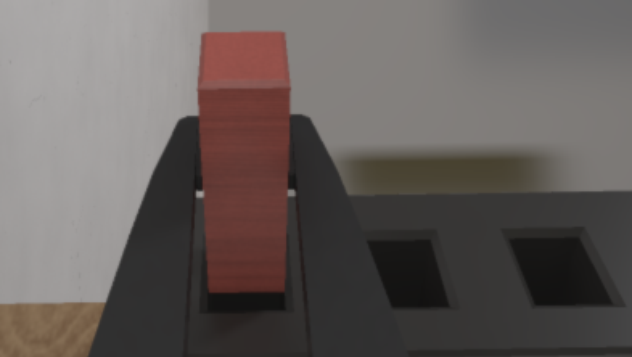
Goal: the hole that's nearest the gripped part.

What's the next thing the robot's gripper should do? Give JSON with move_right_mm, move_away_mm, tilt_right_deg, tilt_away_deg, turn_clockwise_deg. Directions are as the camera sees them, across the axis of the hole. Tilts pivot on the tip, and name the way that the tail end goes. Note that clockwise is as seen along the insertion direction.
{"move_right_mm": -0.1, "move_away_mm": -0.2, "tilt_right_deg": 0, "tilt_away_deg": 0, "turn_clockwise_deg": 0}
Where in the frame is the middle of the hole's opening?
(246, 270)
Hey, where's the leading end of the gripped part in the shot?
(246, 261)
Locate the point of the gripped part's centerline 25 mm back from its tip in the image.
(245, 176)
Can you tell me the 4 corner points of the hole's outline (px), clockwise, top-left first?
(209, 238), (281, 237), (286, 305), (206, 306)
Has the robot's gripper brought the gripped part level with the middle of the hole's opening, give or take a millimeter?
No
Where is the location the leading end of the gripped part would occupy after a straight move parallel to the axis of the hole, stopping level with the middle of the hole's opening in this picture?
(246, 269)
